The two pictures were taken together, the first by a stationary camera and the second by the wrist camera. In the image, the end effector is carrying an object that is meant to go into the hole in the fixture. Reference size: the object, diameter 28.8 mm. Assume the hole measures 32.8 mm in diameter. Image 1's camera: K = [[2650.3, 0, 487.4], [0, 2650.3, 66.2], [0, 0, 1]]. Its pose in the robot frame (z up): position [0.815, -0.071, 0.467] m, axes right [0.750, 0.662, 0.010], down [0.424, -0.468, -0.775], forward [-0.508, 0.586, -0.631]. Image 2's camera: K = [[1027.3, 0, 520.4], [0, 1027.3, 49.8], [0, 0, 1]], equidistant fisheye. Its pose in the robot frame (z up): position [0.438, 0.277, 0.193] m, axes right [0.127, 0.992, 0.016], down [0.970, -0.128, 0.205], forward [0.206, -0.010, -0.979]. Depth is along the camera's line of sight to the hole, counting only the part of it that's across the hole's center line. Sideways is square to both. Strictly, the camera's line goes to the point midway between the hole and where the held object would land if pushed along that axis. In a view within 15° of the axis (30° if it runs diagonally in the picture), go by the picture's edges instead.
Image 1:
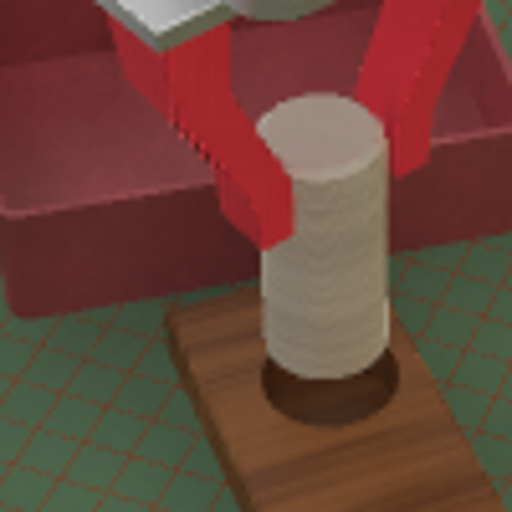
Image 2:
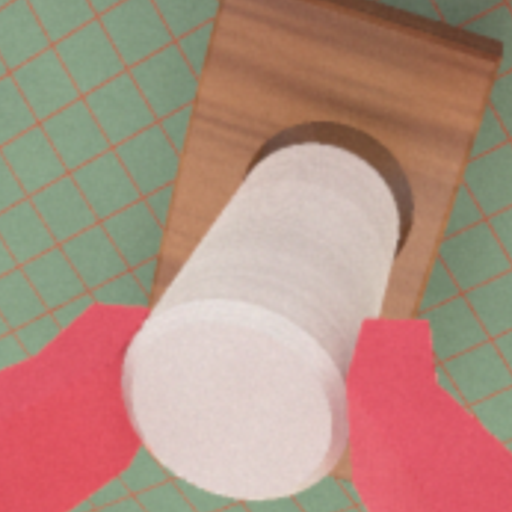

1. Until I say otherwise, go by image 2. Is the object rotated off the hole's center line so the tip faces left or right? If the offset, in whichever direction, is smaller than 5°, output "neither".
neither
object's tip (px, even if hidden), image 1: (326, 341)
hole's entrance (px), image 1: (330, 376)
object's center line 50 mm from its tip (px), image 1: (320, 181)
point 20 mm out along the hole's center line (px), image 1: (328, 315)
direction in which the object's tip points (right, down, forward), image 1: [-0.01, 0.77, 0.63]
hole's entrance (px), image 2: (326, 205)
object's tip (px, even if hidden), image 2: (318, 218)
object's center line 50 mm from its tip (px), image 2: (256, 354)
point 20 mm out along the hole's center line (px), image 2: (307, 247)
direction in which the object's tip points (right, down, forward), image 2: [-0.02, -0.21, 0.98]
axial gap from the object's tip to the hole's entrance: 10.2 mm
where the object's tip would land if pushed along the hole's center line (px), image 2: (328, 198)
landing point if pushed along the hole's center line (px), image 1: (328, 371)
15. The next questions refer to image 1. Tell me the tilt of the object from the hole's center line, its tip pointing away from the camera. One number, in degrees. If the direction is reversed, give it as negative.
0.1
